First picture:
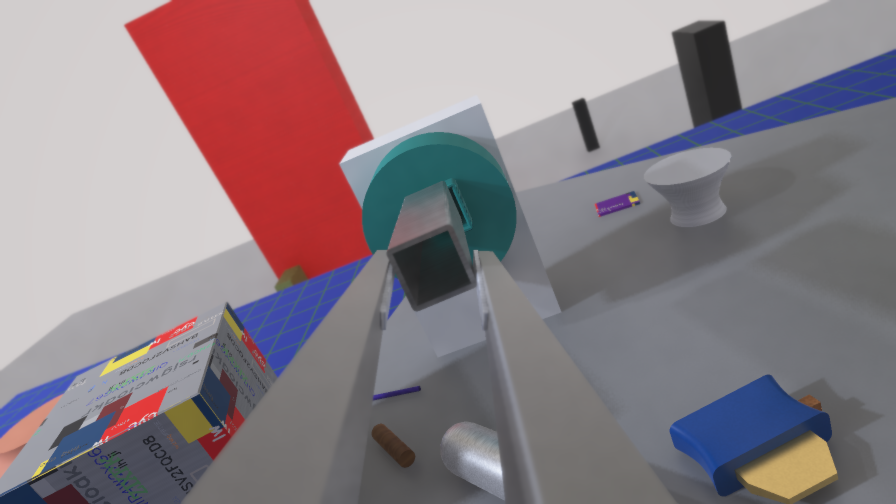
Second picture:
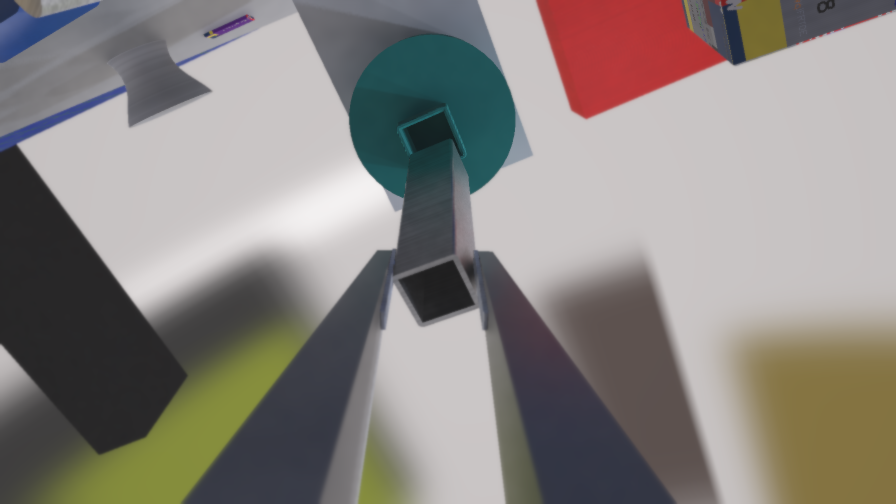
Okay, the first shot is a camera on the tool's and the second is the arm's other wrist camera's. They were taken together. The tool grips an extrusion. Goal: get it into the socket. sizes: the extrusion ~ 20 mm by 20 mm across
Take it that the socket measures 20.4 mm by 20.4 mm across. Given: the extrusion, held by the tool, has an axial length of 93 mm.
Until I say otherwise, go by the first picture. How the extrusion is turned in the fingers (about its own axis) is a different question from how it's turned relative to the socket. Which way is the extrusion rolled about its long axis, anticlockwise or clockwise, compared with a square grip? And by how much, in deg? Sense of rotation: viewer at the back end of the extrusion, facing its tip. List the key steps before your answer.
Across its tip, its midline runs from (412, 218) to (453, 200)
Square in the fingers, that would run from (410, 208) to (455, 209)
So it's rolled about 24° anticlockwise
Answer: anticlockwise, 24 deg
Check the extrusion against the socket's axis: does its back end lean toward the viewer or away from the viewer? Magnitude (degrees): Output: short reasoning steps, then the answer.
If it were straight, the extrusion would be seen about 18° from end-on
It's seen about 10° from end-on
Its back end leans 18 - 10 = 8° toward the viewer, so its tip points away from the viewer
Answer: toward, 8 deg
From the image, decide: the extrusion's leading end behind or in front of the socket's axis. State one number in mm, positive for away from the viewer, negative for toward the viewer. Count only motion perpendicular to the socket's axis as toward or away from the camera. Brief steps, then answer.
Tip at (432, 209), socket at (440, 215)
Gap along the axis ≈ 13.8 mm
Pushed straight in, it lands at (433, 199)
Its miss has a component of 15.9 px toward the viewer
Scale that way ≈ 2.02 px/mm
Offset = 15.9 / 2.02 = 7.9 mm
Answer: -7.9
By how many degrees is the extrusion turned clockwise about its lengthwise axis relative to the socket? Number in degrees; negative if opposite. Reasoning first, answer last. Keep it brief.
Across its tip, its midline runs from (412, 218) to (453, 200)
Matched to the socket, that would run from (412, 217) to (453, 200)
So it's rolled about 0°
Answer: 0
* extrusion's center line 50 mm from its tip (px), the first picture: (432, 234)
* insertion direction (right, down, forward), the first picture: [-0.02, -0.39, 0.92]
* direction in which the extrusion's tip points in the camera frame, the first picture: [-0.03, -0.26, 0.97]
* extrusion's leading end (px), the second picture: (439, 166)
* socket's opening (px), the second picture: (431, 142)
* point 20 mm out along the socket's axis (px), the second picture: (431, 151)
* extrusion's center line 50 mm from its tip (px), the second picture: (438, 221)
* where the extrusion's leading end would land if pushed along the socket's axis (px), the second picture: (439, 159)
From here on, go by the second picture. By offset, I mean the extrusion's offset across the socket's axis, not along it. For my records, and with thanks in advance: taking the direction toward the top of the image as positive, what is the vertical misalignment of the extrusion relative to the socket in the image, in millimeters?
-7.9 mm
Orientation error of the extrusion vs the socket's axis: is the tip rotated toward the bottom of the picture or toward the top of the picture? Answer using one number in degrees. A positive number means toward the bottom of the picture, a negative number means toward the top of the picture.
-8
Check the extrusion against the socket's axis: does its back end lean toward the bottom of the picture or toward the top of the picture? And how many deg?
down, 8 deg
